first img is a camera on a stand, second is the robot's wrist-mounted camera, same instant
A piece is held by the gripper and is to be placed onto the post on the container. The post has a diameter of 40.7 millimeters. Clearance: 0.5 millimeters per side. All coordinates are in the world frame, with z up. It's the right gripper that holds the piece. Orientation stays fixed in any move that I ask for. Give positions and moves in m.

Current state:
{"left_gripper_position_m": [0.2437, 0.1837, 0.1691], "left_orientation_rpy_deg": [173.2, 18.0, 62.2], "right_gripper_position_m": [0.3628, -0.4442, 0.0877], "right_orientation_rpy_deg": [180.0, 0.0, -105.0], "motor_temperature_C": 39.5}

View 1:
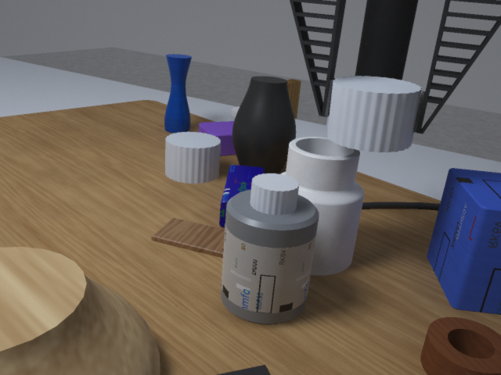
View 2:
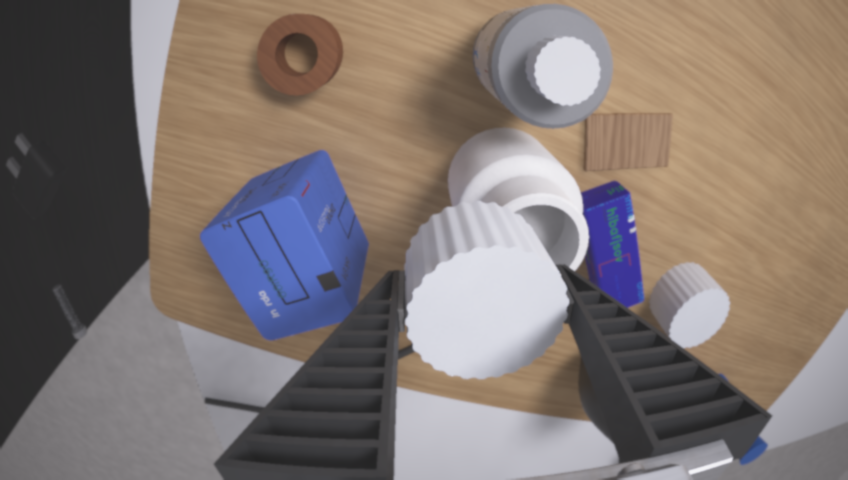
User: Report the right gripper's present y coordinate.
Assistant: -0.4442

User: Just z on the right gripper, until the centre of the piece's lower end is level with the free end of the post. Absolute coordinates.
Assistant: [0.3628, -0.4442, 0.0786]

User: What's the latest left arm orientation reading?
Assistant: [173.2, 18.0, 62.2]

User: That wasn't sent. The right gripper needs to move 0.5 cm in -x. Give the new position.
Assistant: [0.3578, -0.4442, 0.0877]
